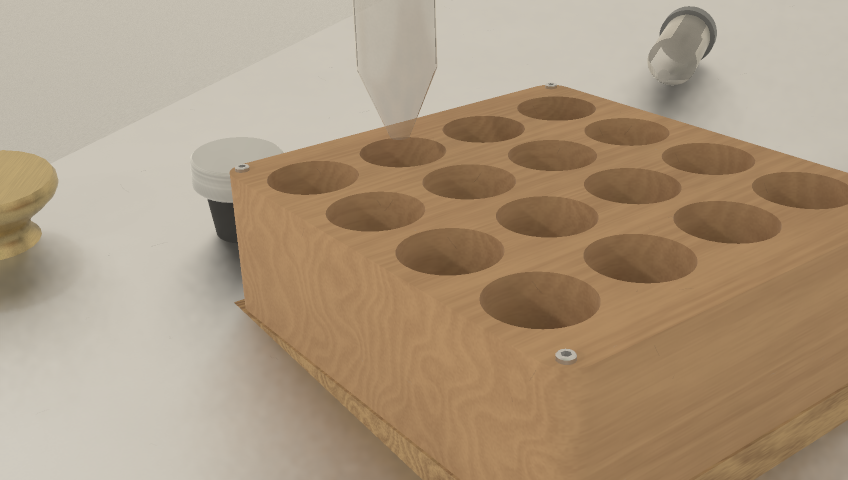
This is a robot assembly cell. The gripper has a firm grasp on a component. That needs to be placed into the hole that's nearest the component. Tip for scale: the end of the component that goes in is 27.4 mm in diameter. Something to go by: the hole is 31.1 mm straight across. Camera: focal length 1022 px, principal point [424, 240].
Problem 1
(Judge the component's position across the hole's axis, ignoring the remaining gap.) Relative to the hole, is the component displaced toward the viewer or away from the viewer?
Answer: Toward the viewer
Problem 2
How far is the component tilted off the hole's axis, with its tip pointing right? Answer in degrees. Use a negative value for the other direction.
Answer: 0
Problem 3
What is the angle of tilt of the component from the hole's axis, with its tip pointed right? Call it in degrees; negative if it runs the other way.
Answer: 0
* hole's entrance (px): [402, 151]
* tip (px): [399, 136]
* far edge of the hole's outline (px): [402, 137]
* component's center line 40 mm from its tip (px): [395, 22]
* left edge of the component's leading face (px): [390, 136]
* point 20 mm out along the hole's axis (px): [400, 97]
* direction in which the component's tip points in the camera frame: [0.03, 0.90, 0.42]
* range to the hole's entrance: 36.7 cm
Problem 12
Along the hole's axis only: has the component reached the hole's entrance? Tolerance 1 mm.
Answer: no
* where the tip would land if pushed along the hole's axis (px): [400, 158]
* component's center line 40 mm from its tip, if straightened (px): [395, 22]
